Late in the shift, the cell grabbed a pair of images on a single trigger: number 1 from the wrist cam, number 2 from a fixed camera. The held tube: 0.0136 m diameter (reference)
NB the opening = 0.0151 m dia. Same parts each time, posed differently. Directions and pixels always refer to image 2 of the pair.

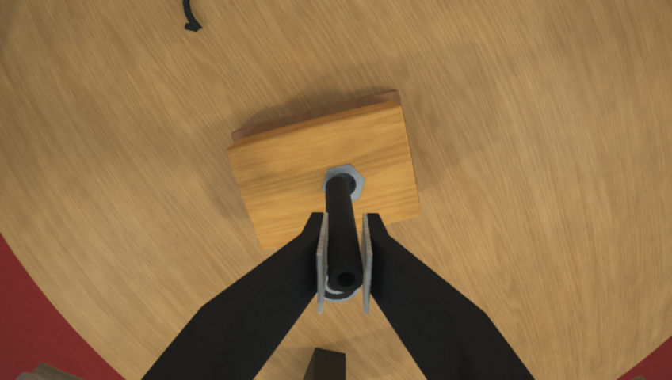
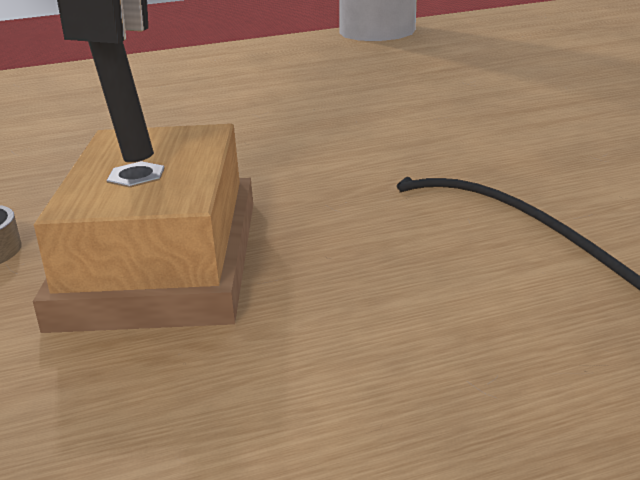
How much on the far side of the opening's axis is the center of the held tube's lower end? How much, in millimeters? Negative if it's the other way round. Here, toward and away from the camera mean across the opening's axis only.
2.8
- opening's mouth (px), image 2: (135, 172)
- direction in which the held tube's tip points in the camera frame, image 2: [0.16, 0.87, 0.48]

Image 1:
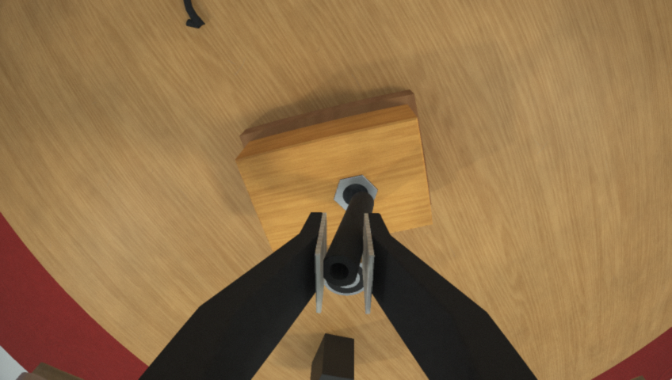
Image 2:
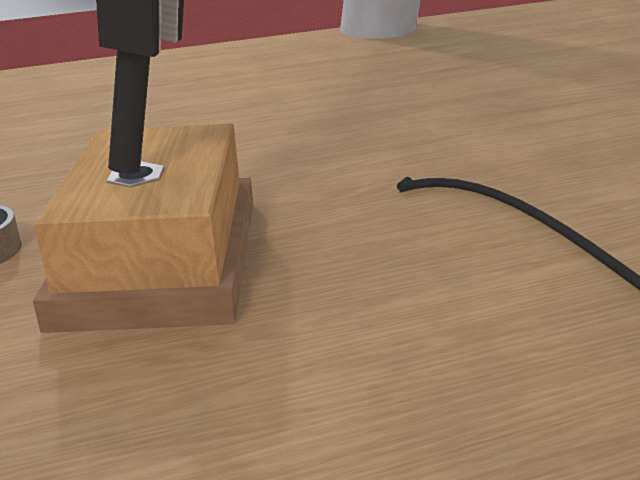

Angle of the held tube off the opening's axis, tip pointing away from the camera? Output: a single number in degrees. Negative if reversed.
-2

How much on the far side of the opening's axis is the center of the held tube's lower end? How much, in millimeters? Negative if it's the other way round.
-1.9
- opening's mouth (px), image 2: (135, 172)
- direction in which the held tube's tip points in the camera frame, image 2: [-0.17, 0.92, 0.36]

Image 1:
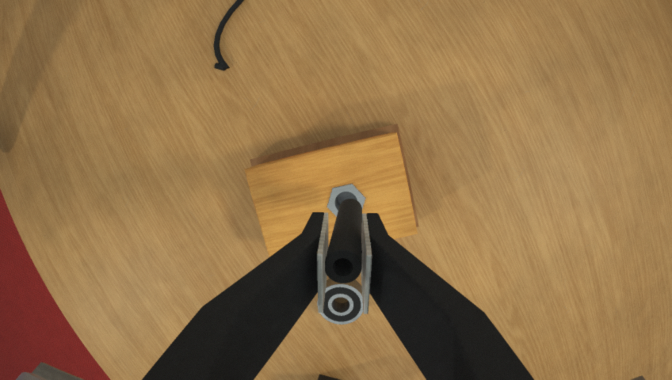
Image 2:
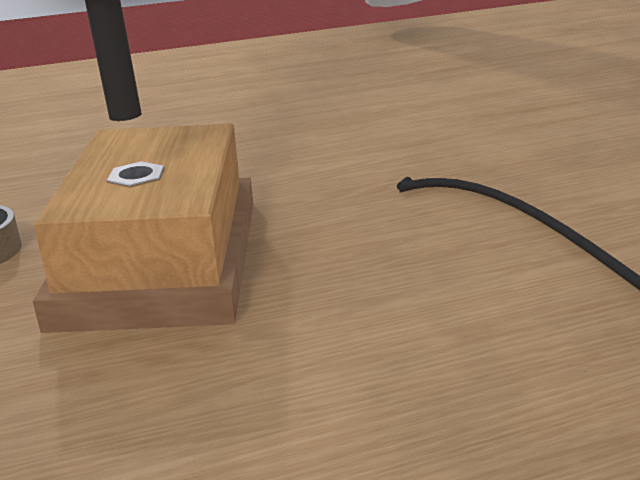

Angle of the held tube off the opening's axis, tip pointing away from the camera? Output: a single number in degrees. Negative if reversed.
-1

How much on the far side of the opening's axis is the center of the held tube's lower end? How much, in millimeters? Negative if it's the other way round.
-3.9
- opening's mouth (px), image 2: (135, 172)
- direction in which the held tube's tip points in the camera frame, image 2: [0.08, 0.89, 0.44]
